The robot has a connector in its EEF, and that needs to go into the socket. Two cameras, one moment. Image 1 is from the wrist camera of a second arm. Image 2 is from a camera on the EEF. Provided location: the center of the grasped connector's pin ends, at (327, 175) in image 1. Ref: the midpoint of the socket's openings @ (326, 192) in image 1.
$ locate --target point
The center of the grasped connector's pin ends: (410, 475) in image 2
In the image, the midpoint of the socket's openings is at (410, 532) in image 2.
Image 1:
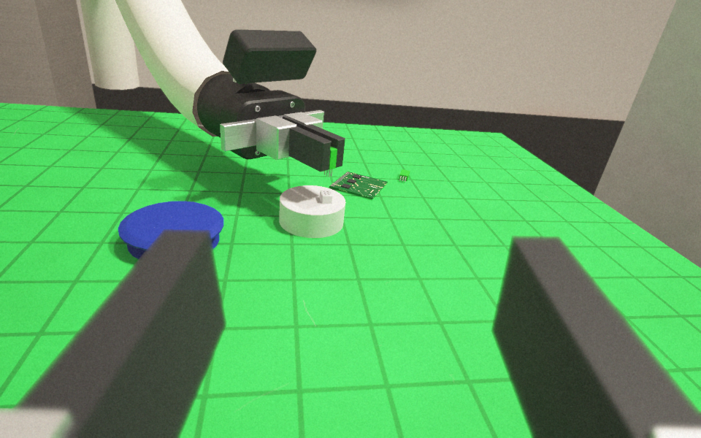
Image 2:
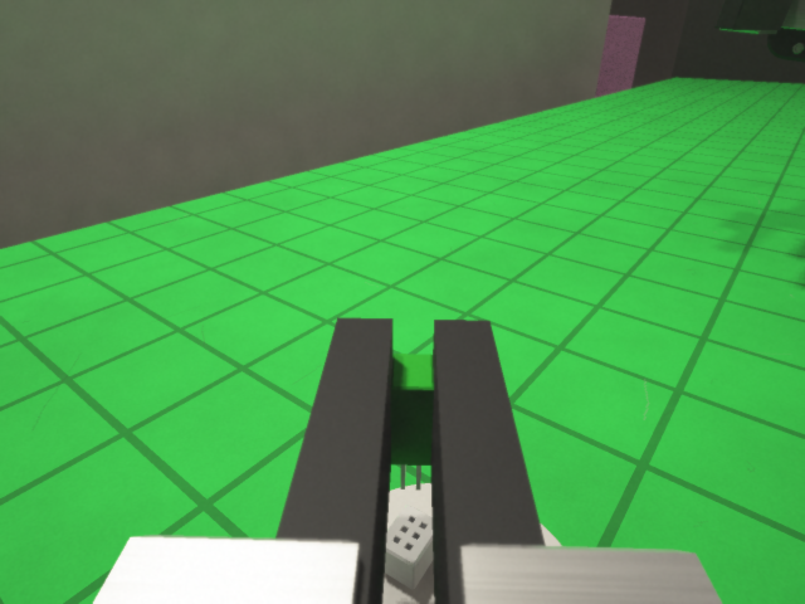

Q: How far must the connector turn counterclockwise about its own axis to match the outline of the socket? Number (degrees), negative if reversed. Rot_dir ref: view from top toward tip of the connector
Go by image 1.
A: -31

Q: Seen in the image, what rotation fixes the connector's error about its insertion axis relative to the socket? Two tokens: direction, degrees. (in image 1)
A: clockwise 31

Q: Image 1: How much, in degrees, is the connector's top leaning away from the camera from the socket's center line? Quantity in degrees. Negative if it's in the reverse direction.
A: 0

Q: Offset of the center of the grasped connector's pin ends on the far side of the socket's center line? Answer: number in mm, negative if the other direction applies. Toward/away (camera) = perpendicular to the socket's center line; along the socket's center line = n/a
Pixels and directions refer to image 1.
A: 0.1

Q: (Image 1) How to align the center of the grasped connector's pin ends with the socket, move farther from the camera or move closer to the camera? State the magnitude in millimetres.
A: 0.1 mm closer

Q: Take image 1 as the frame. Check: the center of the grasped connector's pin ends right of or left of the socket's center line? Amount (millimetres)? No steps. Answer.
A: 0.0 mm
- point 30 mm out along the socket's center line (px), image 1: (329, 156)
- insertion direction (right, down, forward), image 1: [-0.10, 0.87, 0.48]
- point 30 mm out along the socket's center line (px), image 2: (412, 403)
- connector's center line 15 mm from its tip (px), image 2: (411, 405)
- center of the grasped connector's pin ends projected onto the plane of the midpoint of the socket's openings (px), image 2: (409, 532)
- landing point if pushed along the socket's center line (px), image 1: (326, 192)

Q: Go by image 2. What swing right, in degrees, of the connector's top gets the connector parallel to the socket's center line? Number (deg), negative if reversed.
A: 0
